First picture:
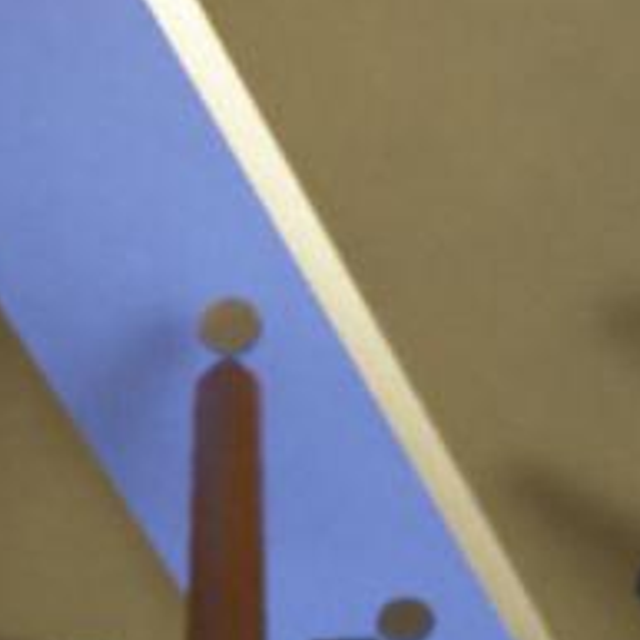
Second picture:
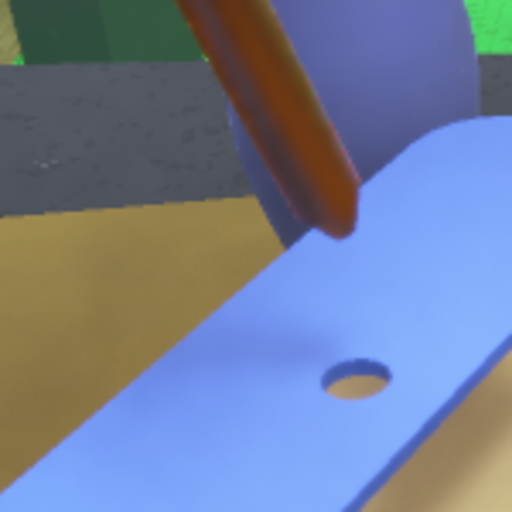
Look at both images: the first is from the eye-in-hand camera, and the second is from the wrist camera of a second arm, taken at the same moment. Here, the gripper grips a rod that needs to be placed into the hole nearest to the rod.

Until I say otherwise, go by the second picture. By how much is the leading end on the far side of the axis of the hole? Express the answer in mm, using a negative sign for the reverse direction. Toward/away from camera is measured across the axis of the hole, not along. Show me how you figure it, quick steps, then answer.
The second picture: leading end at (344,230), hole at (356,379)
The first picture: leading end at (228,365), hole at (230,327)
Let g be the gap along the axis, d the offset away from the second picture's camera, and s the offset to the right in the second picture
s ≈ 0.7 mm
In the second picture it looks 17.6 mm out along the axis: 0.83 g + 0.56 d = 17.6
In the first picture it looks -0.9 mm across the axis (right is positive): -0.85 d + 0.52 s = -0.9
Solving: g = 20.2 mm, d = 1.5 mm
Final answer: 1.5

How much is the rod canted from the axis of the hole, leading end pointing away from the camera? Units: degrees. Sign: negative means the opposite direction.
5

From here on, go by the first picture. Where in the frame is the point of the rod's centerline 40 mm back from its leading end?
(226,592)

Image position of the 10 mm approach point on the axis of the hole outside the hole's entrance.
(233,349)

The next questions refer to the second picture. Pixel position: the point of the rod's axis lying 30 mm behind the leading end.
(229,14)

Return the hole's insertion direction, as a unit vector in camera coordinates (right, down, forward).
[0.11, 0.71, 0.70]

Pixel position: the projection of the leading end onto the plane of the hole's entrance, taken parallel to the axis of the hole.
(361,371)

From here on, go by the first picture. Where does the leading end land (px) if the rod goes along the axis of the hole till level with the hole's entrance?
(222,318)
